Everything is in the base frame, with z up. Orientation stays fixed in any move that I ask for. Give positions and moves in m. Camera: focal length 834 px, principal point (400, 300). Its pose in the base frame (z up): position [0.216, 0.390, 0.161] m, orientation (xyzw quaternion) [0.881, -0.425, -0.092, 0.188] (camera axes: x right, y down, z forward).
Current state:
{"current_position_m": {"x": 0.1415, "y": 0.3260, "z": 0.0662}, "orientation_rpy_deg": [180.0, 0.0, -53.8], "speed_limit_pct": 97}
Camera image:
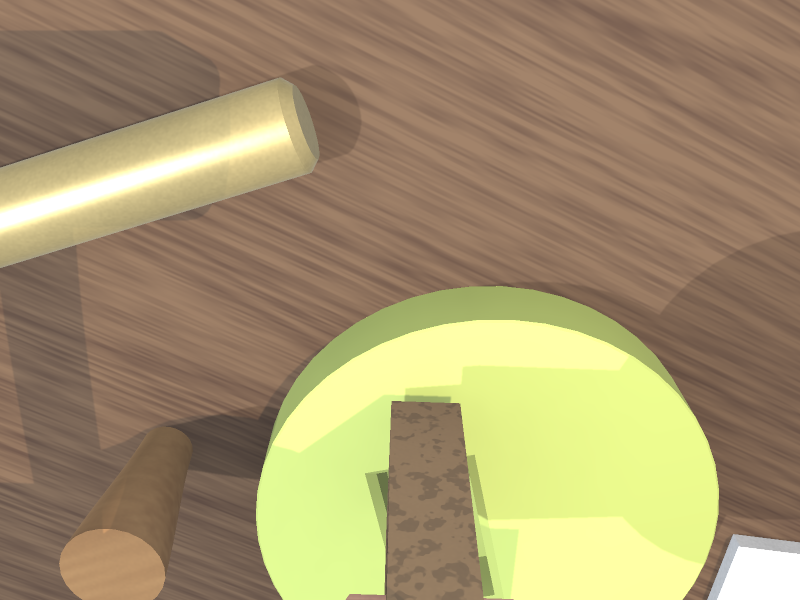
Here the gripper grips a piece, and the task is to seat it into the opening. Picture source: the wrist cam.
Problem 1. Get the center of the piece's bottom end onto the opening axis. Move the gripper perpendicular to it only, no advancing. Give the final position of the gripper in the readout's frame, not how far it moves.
{"x": 0.1265, "y": 0.3091, "z": 0.0662}
